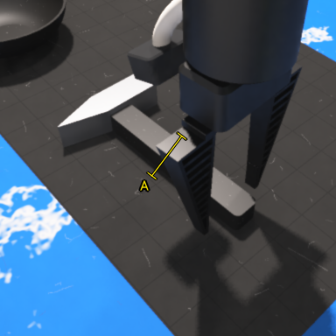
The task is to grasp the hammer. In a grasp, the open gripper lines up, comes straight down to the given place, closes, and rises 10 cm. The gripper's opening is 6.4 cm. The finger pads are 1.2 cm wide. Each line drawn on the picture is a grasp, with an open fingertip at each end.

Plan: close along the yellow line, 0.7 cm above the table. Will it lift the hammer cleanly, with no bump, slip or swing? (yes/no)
no
